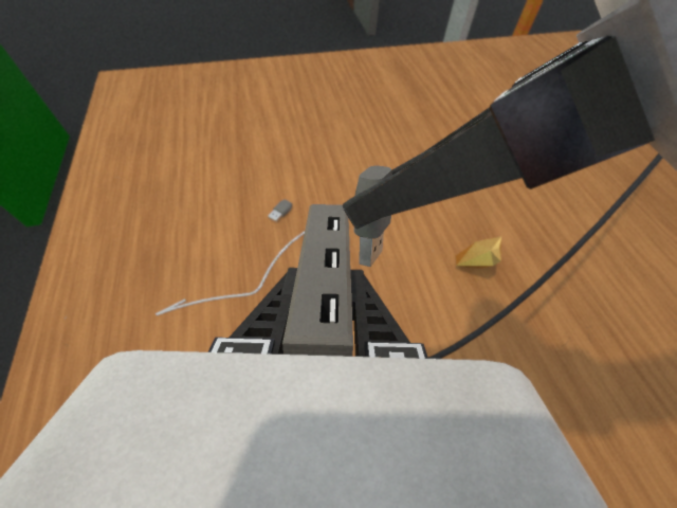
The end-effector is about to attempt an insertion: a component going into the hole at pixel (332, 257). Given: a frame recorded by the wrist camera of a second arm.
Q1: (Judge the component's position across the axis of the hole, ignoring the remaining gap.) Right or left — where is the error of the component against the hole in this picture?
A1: Right
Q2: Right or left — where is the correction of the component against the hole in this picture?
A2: Left
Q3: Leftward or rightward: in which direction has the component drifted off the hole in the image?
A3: Rightward
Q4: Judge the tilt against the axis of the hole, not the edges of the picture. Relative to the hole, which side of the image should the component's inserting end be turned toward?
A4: Left
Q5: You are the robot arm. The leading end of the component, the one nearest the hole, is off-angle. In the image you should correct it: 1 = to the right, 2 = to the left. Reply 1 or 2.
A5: 2
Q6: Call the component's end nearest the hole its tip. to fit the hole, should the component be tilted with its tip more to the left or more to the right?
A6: left
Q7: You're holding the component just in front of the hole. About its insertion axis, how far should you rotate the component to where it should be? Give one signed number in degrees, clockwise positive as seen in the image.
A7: -26°
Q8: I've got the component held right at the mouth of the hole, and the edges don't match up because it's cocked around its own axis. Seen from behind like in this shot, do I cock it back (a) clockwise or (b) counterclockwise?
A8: b
